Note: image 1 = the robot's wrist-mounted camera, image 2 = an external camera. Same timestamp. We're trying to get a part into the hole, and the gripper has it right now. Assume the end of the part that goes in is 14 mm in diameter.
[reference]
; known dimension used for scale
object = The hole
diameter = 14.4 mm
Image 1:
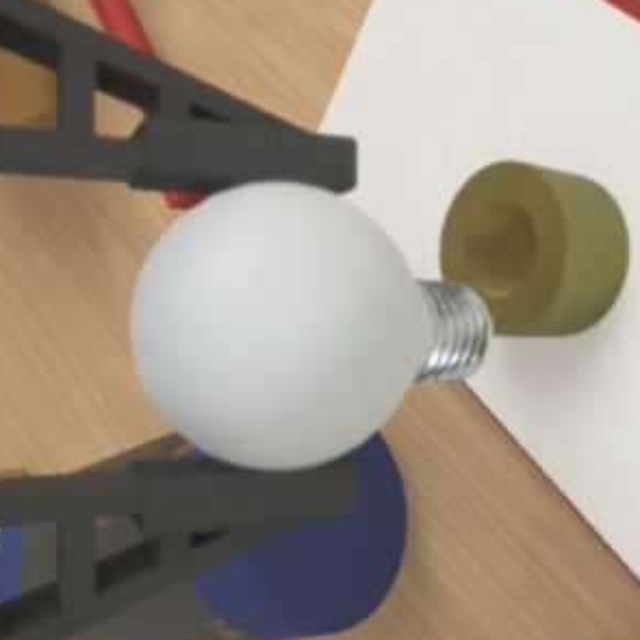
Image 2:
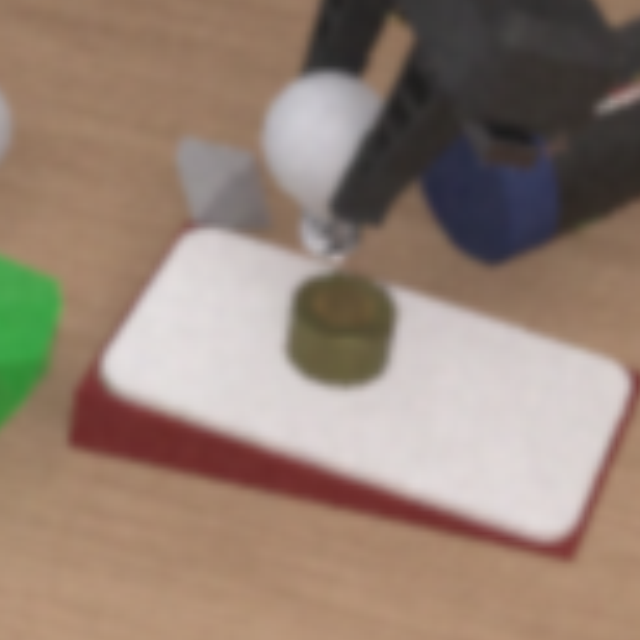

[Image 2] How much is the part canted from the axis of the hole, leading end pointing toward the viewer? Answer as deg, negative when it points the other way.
-5
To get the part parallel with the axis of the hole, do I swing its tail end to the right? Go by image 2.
yes
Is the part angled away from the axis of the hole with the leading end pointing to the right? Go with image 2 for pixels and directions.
yes
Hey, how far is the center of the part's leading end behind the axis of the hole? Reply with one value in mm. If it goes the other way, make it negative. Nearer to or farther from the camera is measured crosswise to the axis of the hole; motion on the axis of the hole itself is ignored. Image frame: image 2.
11.1
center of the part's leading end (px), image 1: [452, 332]
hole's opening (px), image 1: [498, 248]
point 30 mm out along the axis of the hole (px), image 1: [334, 229]
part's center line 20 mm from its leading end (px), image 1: [355, 328]
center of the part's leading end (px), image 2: [332, 240]
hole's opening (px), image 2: [344, 306]
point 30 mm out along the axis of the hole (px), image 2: [361, 208]
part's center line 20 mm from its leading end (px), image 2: [330, 178]
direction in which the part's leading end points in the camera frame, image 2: [0.01, 0.65, 0.76]
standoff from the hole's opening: 10.1 mm
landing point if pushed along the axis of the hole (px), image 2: [327, 272]
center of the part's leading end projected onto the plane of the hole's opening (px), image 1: [501, 333]
